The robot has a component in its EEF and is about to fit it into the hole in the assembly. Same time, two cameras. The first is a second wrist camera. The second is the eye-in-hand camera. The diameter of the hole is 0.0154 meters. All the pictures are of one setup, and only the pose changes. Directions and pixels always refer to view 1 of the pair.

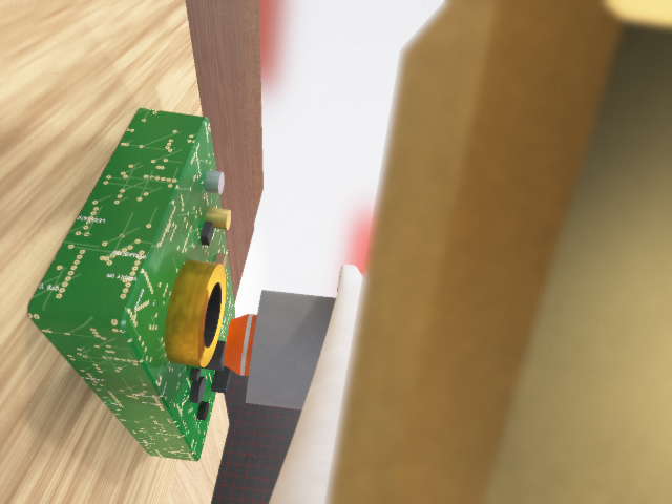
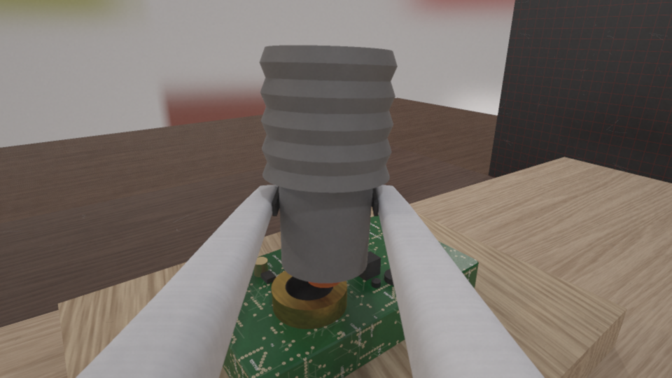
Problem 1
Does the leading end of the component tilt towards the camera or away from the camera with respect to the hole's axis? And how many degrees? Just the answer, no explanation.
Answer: 5° towards

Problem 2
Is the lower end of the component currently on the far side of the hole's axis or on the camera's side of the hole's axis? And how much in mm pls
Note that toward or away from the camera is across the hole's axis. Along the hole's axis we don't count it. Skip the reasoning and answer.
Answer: 0 mm

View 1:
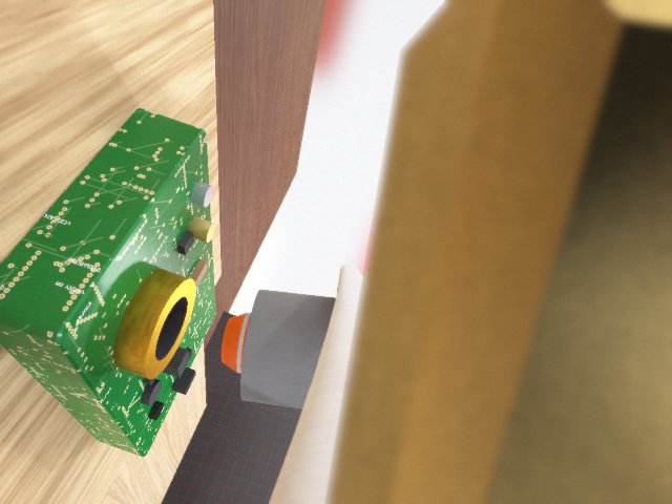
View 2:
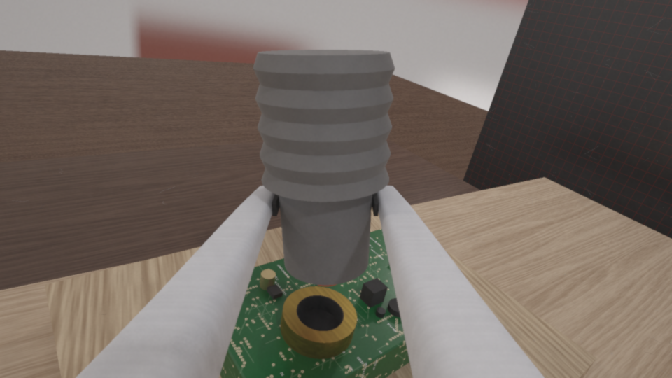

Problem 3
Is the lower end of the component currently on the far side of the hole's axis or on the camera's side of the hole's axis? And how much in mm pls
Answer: 3 mm to the far side

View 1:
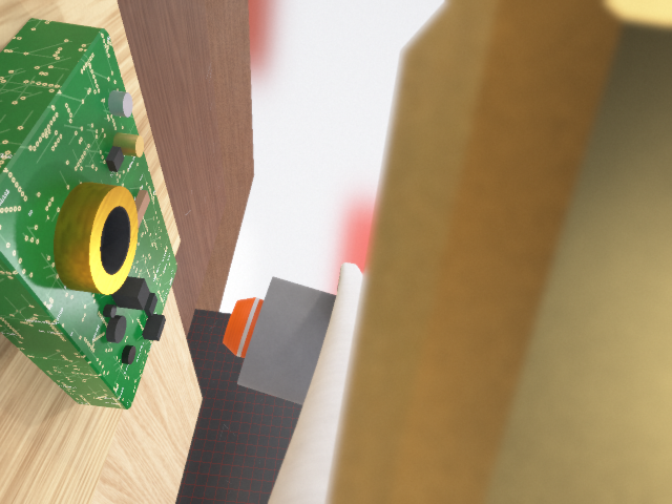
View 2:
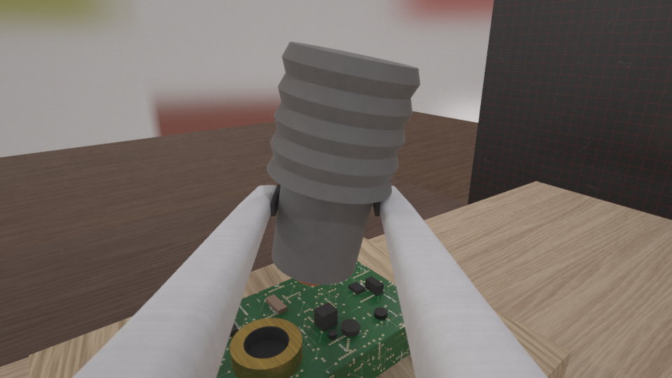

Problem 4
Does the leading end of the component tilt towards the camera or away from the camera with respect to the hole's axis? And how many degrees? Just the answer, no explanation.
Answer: 4° towards

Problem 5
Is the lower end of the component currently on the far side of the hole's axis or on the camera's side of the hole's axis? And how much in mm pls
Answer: 5 mm to the far side

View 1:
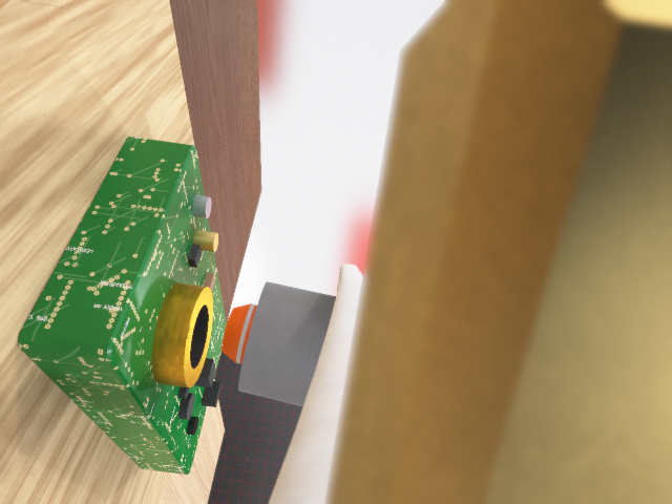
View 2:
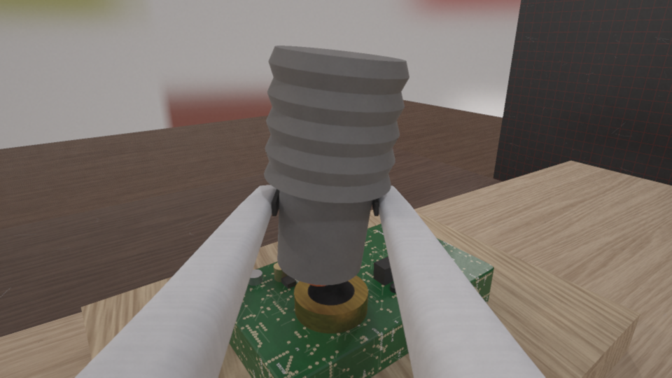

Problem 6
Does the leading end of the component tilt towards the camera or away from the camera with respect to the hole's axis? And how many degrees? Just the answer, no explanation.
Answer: 3° towards

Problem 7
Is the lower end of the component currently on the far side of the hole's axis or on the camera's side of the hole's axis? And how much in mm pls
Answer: 4 mm to the camera's side

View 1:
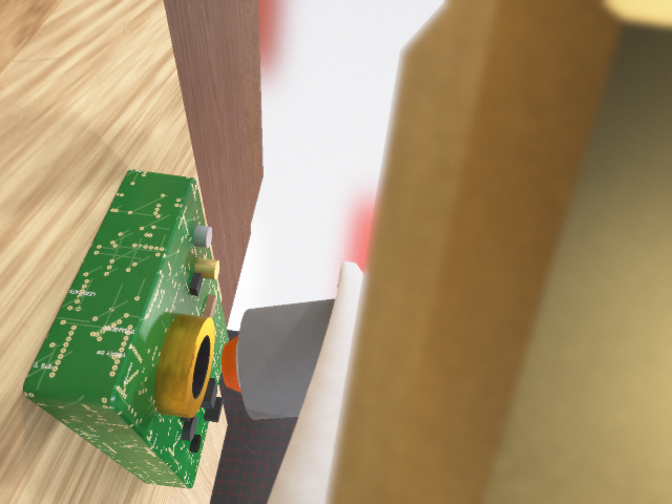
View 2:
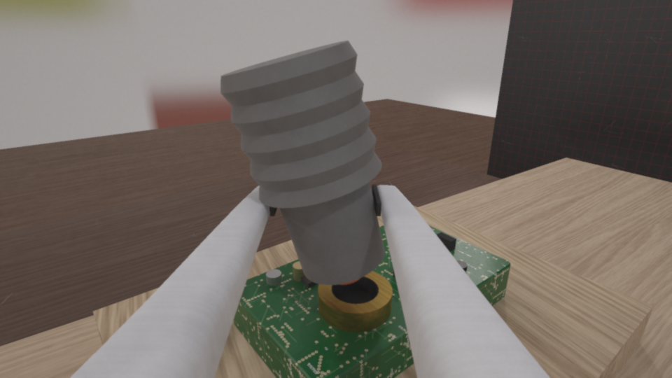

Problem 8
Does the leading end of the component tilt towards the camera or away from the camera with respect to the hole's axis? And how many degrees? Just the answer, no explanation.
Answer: 8° away

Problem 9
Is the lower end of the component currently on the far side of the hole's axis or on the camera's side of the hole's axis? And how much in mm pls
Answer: 3 mm to the camera's side

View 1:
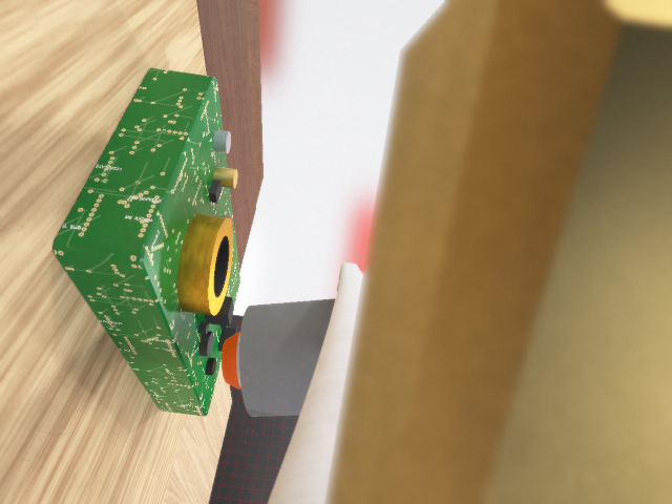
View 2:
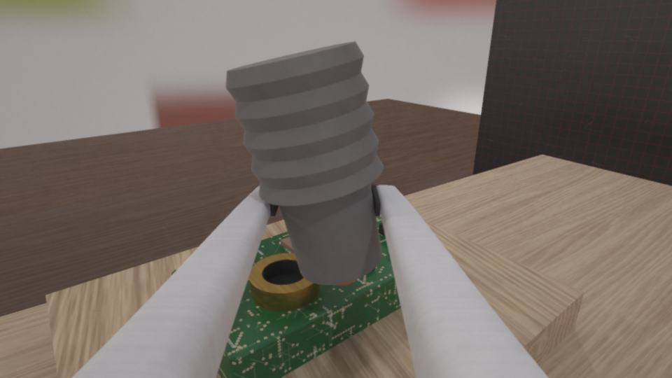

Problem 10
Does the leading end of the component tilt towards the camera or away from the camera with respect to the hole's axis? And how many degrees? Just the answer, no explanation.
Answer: 5° away

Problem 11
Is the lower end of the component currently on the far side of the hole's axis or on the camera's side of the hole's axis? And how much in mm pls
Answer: 0 mm
